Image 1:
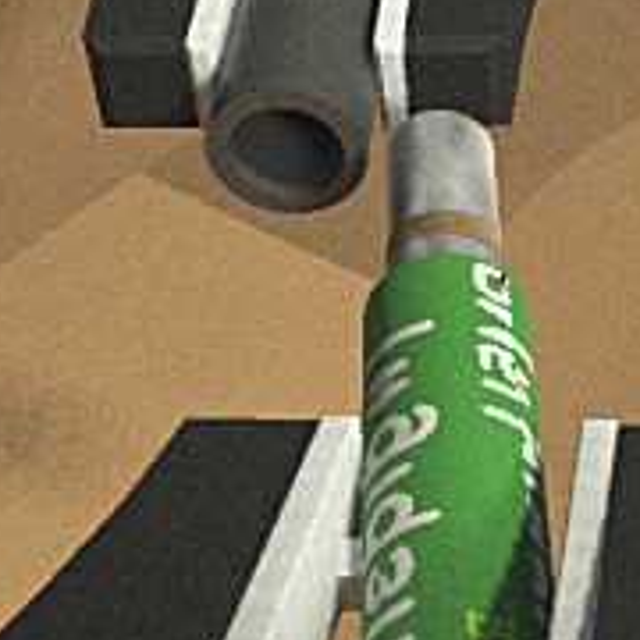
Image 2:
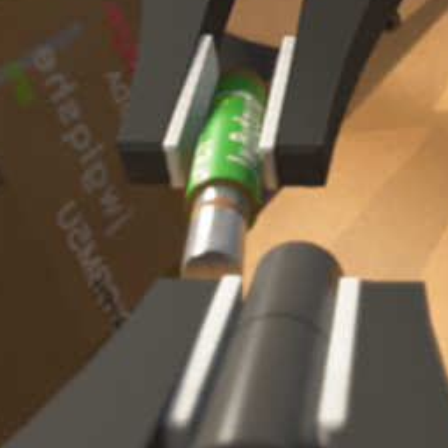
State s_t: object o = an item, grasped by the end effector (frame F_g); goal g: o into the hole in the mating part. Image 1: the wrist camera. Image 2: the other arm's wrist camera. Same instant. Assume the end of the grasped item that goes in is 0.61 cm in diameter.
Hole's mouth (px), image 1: (286, 153)
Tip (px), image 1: (439, 152)
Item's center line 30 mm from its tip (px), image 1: (455, 523)
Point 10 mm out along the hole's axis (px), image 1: (261, 272)
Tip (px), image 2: (212, 275)
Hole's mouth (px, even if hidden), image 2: (299, 283)
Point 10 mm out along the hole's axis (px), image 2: (308, 245)
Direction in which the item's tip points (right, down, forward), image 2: [0.09, 0.41, -0.90]
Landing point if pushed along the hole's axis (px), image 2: (211, 278)
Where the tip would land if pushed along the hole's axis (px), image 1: (440, 146)

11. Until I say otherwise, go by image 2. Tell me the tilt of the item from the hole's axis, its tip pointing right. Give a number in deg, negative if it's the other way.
8

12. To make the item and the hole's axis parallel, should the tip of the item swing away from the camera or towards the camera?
Towards

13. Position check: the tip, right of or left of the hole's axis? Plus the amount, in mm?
Left, 8 mm
